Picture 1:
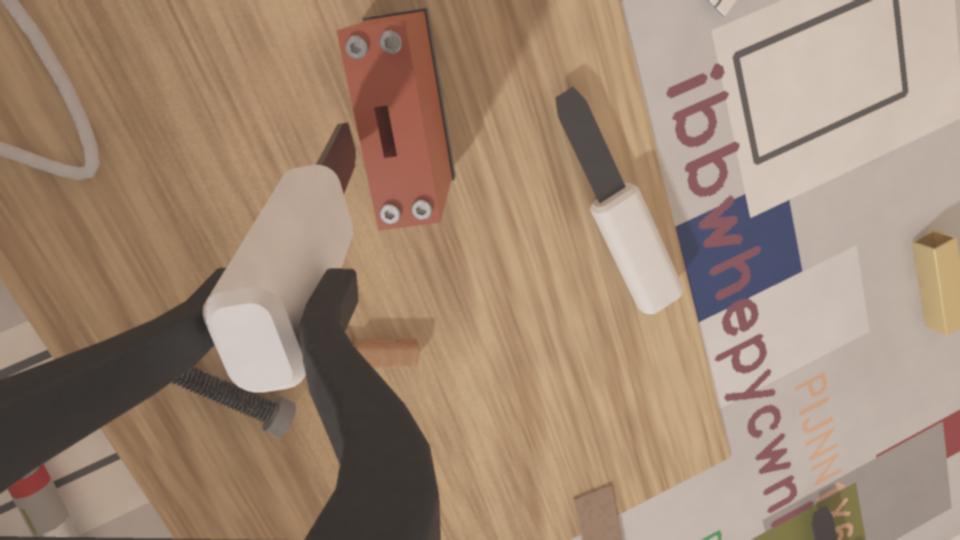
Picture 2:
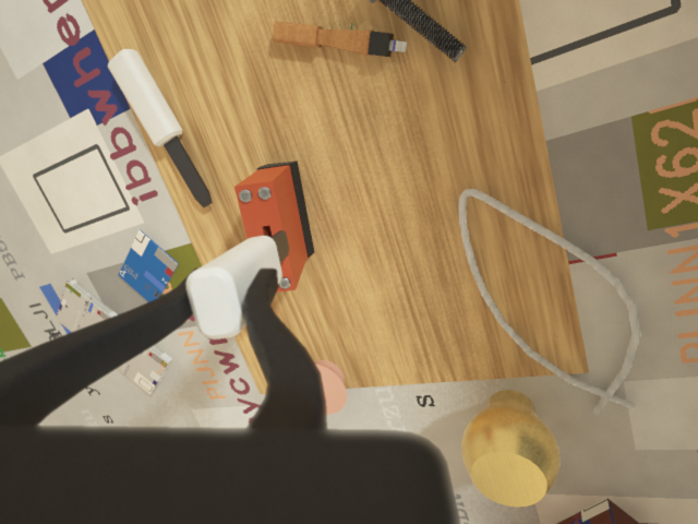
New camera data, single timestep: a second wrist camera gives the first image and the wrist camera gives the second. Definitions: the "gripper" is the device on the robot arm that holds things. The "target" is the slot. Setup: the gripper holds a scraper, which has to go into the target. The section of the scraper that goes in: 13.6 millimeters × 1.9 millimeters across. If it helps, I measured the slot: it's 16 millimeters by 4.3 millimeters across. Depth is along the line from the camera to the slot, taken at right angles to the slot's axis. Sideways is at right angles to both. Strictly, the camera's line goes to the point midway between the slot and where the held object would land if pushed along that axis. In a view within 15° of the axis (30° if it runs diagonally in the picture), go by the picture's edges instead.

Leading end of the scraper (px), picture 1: [350, 136]
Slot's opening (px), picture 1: [385, 132]
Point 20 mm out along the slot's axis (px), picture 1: [375, 145]
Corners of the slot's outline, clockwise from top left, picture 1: [373, 107], [387, 105], [397, 156], [384, 158]
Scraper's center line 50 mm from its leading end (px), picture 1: [319, 203]
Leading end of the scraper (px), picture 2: [286, 240]
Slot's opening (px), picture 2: [269, 239]
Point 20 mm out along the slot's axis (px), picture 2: [261, 252]
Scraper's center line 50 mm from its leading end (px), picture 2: [264, 260]
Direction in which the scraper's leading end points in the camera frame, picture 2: [0.05, -0.24, 0.97]
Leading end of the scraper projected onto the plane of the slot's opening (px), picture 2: [287, 238]
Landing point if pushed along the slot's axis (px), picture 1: [352, 134]
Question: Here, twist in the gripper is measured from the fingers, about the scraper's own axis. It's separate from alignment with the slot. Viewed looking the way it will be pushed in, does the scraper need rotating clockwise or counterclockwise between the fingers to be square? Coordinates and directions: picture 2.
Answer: clockwise
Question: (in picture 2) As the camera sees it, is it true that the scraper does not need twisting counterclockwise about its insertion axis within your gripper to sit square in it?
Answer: Yes
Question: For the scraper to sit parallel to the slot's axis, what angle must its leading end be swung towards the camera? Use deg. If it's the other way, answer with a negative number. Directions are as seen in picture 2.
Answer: 6
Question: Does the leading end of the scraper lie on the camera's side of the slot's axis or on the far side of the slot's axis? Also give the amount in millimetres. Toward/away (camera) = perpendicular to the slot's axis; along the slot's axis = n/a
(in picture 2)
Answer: Camera's side, 6.2 mm
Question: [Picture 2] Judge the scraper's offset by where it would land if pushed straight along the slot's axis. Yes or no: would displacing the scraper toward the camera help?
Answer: No
